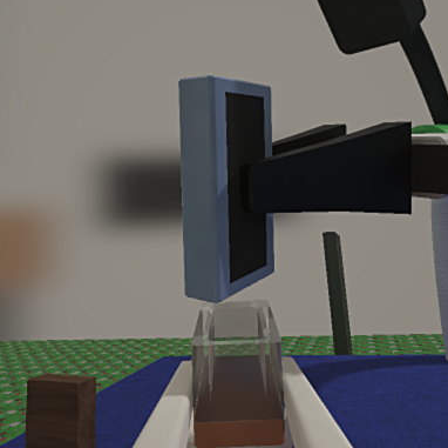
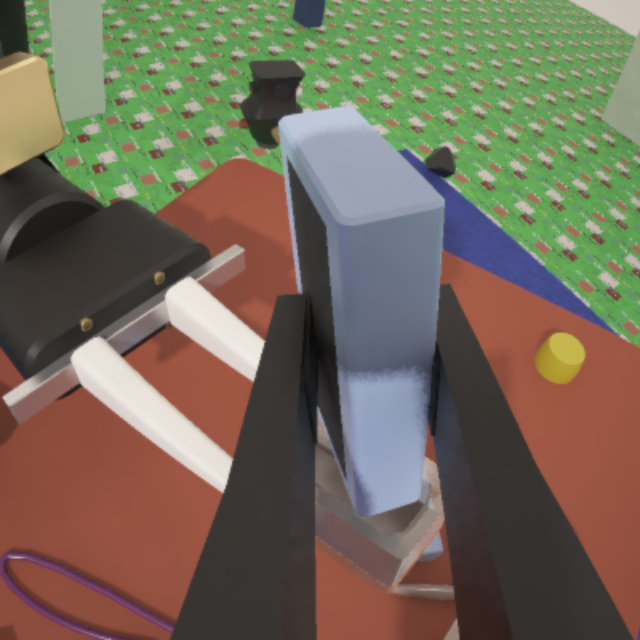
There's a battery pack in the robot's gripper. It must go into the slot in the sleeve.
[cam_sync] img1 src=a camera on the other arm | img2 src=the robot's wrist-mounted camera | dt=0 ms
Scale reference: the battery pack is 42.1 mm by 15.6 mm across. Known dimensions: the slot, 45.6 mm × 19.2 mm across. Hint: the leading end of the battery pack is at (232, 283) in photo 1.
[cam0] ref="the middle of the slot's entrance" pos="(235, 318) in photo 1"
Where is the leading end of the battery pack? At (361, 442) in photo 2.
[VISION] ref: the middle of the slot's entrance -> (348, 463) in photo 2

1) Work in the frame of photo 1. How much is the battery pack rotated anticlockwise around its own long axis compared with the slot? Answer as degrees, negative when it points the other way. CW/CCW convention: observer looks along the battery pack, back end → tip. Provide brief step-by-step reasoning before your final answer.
Across its tip, its midline runs from (218, 280) to (248, 286)
Matched to the slot, that would run from (214, 284) to (251, 283)
So it's rolled about 35° clockwise
=> -35
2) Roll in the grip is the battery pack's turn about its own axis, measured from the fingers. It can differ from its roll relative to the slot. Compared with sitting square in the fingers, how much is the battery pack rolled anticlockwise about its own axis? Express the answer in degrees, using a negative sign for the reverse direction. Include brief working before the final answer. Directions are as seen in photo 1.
Across its tip, its midline runs from (218, 280) to (248, 286)
Square in the fingers, that would run from (221, 279) to (245, 288)
So it's rolled about 16° anticlockwise
=> 16
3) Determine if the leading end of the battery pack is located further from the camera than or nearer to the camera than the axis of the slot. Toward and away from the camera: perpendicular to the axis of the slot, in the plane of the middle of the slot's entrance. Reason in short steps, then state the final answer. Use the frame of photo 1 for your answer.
Photo 1: tip at (232, 283), slot at (235, 318)
Photo 2: tip at (361, 442), slot at (348, 463)
Let g be the gap along the axis, d the offset away from photo 1's camera, and s the offset to the right in photo 1
s ≈ -0.6 mm
In photo 1 it looks 12.9 mm out along the axis: 0.96 g + 0.27 d = 12.9
In photo 2 it looks 2.6 mm across the axis (right is positive): 0.85 d - 0.53 s = 2.6
Solving: g = 12.7 mm, d = 2.7 mm
=> further
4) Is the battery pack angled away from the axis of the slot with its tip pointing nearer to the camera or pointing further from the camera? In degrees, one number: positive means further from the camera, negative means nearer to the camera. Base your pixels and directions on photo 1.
7
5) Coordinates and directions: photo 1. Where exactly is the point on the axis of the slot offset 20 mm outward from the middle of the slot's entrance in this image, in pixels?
(233, 265)
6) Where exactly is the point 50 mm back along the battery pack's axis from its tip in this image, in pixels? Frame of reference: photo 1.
(229, 154)
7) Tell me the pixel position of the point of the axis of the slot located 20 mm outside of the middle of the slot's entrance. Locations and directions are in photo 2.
(353, 421)
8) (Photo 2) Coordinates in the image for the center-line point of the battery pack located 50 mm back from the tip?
(354, 283)
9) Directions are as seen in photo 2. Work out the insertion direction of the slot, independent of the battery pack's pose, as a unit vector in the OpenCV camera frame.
[-0.04, 0.78, 0.62]
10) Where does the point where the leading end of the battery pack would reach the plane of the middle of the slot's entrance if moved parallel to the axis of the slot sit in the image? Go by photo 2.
(358, 467)
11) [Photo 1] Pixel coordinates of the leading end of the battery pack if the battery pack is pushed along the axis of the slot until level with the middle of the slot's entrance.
(234, 316)
